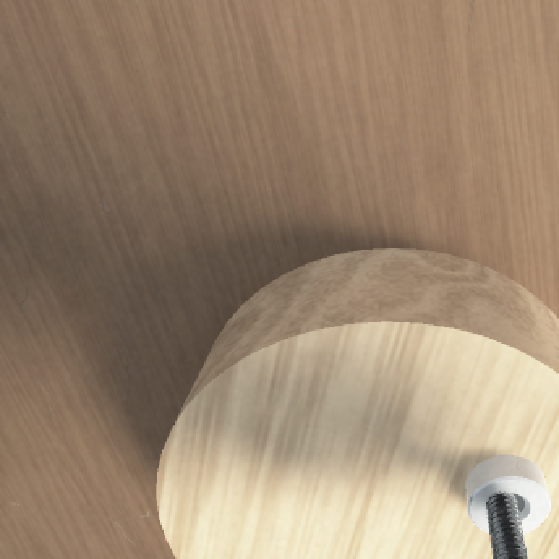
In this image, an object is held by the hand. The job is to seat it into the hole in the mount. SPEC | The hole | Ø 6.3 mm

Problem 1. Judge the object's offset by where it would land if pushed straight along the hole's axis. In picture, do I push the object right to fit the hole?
Yes
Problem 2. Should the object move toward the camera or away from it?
away
